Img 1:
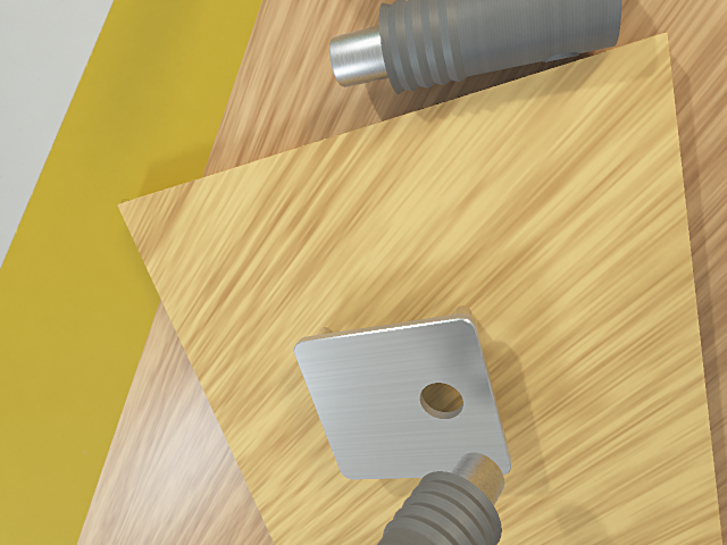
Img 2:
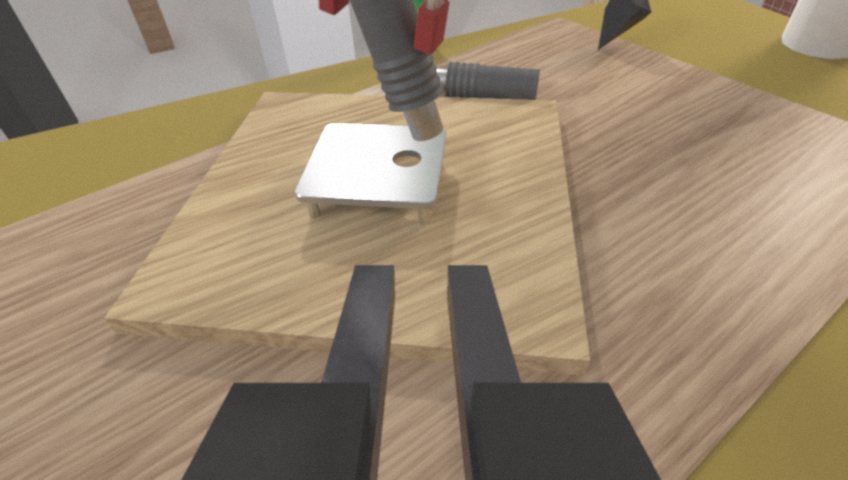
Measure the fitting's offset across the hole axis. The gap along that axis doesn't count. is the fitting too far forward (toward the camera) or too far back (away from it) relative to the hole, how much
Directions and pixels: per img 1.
too far back, 6 mm
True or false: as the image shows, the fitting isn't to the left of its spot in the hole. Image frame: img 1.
True
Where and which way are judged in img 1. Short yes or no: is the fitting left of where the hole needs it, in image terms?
No
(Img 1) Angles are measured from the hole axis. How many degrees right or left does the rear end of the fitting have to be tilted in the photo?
19° right.
